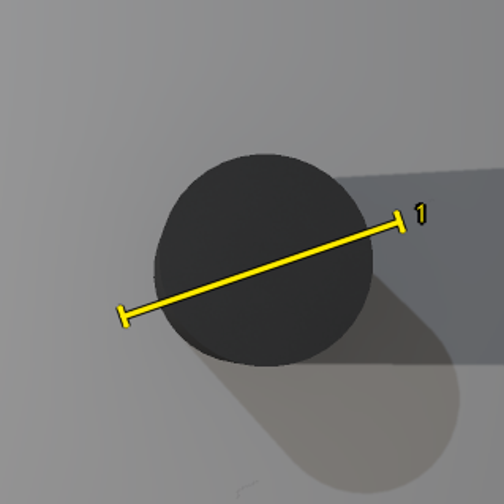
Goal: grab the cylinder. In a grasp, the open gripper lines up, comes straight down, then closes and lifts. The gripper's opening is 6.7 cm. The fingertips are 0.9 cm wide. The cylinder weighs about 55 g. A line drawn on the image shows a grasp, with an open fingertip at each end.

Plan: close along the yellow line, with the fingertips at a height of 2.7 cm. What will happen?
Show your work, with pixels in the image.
Open fingertips: [123, 316] and [399, 221]
Way in: clear.
The fingers overlap it by 0.8 cm from their tips.
Width at the pads: 4.6 cm
Once gripped, the pads press on it head-on.
Weight: about 55 g
Center of mass: [254, 266], 0.2 cm horizontally from the middle of where it's gripped
The pads can hold that.
Answer: It's held firmly, and lifts cleanly.
